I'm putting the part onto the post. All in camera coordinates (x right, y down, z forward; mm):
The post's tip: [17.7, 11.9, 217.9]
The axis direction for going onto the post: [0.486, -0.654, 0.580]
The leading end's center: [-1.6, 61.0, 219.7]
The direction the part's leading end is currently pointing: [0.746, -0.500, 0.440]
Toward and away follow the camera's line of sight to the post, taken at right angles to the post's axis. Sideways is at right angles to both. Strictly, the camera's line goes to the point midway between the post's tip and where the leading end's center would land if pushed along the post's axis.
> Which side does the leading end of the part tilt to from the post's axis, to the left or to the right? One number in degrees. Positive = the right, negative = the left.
18
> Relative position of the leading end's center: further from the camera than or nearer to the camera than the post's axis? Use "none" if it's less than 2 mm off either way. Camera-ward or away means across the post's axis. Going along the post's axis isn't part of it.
further
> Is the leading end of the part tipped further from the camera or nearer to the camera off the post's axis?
nearer
